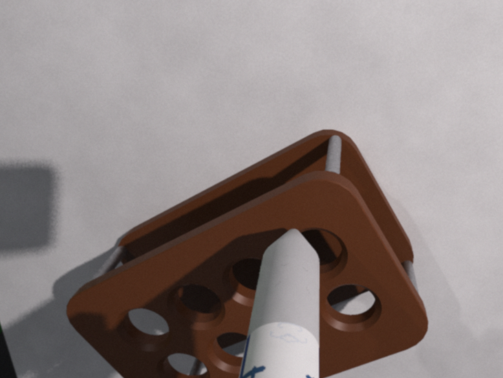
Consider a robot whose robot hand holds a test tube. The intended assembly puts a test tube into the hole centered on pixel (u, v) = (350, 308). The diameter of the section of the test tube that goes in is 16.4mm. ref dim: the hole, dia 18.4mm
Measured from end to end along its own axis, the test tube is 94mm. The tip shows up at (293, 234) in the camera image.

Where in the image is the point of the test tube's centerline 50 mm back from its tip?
(280, 362)
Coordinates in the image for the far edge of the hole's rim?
(348, 327)
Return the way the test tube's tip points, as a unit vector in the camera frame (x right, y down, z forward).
[0.01, -0.45, 0.89]
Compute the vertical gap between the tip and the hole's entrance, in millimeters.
5.8 mm
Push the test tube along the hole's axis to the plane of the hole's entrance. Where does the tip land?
(295, 224)
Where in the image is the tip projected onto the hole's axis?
(350, 320)
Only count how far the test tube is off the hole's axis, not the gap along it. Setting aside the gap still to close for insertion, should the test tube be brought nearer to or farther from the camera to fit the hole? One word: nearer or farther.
farther
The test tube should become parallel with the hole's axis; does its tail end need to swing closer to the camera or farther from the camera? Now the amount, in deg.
Closer, 1 degree
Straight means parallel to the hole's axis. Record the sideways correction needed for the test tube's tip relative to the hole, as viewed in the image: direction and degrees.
Right, 4°
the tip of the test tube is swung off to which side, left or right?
left
